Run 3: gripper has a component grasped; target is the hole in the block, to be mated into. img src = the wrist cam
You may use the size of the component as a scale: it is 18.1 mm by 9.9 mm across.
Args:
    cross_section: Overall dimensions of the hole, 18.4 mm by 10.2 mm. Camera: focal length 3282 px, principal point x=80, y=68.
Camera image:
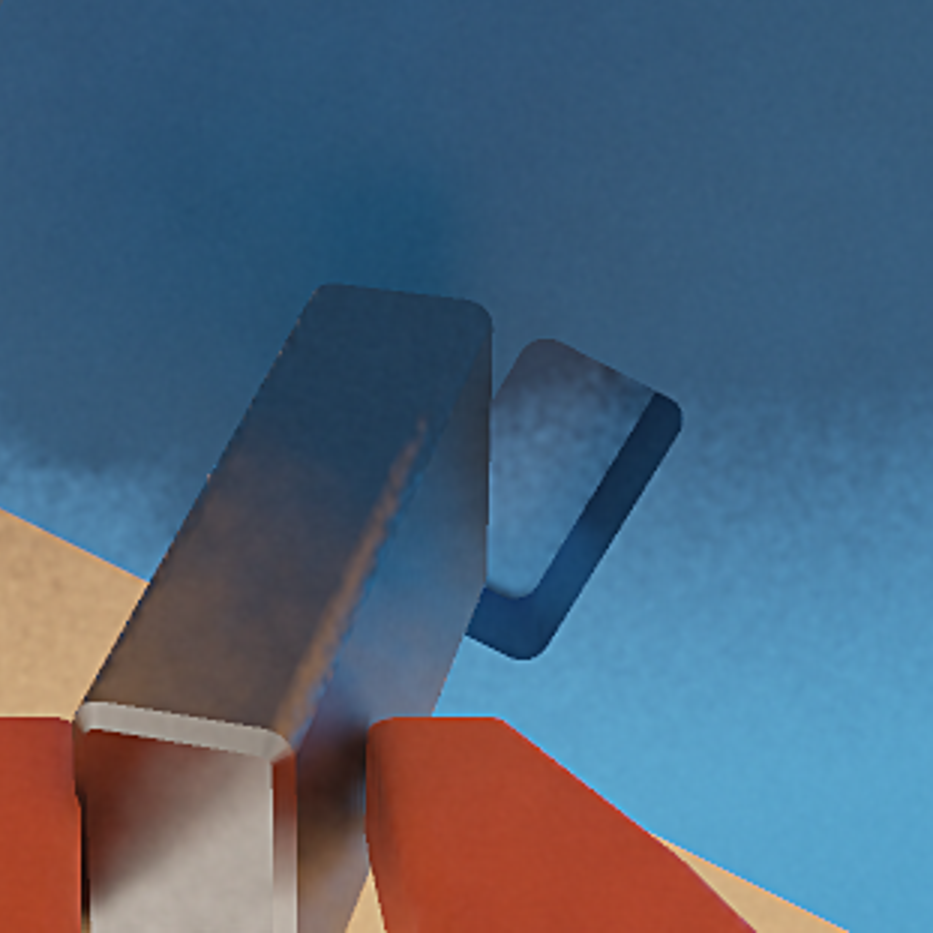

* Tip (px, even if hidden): x=402, y=432

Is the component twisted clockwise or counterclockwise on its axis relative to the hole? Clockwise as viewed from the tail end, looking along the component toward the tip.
Counterclockwise
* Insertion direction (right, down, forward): [0.06, -0.28, 0.96]

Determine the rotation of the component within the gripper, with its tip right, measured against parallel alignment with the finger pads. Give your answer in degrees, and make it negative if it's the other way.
18.4
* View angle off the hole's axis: 23.8 deg
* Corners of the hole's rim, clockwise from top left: x=534, y=328, x=693, y=409, x=533, y=669, x=378, y=591
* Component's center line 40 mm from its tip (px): x=190, y=879

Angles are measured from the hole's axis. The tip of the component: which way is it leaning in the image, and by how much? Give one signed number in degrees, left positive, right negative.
-15.9°

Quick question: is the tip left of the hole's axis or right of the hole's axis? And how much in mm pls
Left, 6.7 mm

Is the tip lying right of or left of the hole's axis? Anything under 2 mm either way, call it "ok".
Left
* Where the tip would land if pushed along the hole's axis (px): x=397, y=374
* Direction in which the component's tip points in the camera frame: [0.32, -0.39, 0.87]
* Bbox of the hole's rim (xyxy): [378, 328, 693, 669]
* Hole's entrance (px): x=534, y=501

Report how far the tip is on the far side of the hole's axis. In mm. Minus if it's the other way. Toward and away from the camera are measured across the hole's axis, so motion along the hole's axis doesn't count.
-8.7

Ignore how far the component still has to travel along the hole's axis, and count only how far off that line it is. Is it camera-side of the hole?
Yes.

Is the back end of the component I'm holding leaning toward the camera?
No.

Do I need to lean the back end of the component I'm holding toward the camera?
Yes.
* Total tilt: 16.9 deg
